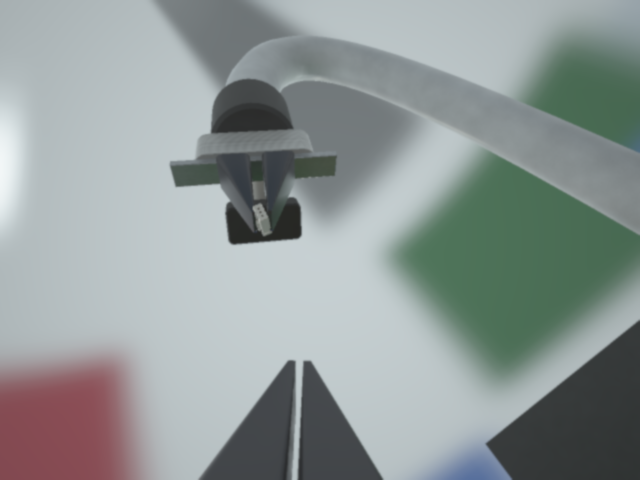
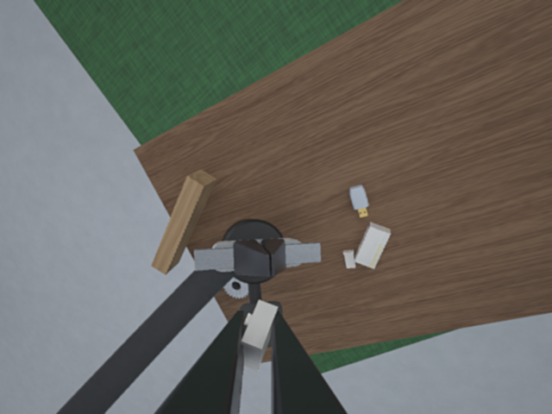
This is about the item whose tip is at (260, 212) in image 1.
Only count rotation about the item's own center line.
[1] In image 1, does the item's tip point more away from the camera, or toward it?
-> Toward

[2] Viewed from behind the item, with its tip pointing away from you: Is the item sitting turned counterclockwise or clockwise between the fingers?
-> Clockwise

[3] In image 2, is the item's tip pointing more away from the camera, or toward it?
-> Away
